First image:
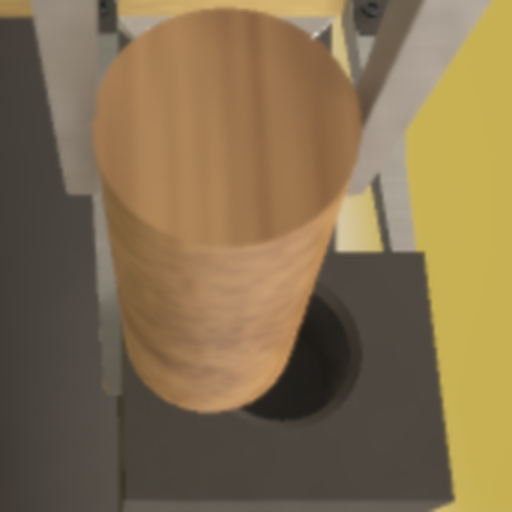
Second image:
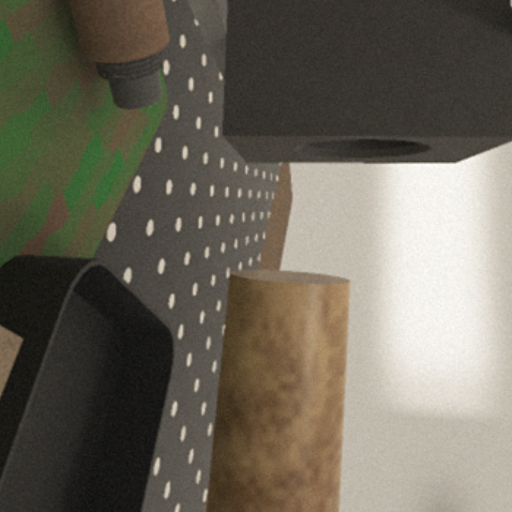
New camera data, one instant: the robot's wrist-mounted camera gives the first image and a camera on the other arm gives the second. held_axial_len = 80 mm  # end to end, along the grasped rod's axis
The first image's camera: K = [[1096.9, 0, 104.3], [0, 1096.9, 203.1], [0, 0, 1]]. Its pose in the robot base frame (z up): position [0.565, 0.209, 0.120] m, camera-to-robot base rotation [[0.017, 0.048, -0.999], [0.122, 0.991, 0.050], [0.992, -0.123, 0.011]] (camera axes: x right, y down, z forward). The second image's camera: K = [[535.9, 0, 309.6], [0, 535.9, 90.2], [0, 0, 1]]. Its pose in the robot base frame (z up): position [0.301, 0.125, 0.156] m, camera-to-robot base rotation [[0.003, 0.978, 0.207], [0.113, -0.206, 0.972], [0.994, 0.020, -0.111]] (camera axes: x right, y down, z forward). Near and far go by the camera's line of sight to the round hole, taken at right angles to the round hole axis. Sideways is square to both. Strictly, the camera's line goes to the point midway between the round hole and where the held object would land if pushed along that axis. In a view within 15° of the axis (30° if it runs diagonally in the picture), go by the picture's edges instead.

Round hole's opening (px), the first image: (279, 346)
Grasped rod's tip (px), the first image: (207, 328)
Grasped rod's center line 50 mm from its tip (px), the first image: (216, 223)
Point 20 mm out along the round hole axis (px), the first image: (295, 317)
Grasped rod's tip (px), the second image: (290, 276)
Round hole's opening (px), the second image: (362, 149)
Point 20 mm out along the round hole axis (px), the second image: (363, 232)
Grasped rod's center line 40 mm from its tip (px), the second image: (276, 461)
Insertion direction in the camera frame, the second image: [0.00, -0.97, 0.24]
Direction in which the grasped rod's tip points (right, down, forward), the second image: [0.07, -0.97, 0.24]
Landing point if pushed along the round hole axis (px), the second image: (291, 152)
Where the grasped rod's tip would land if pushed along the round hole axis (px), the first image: (193, 372)
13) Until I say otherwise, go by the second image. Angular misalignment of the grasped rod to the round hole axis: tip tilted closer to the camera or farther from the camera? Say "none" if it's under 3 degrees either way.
none
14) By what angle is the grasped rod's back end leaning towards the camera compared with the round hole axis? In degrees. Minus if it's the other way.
-0.1
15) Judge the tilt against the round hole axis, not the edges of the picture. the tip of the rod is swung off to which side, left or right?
right
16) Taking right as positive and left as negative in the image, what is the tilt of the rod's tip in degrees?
3.9°
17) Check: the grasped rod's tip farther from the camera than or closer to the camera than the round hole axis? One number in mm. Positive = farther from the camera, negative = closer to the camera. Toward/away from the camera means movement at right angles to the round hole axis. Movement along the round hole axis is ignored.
4.6
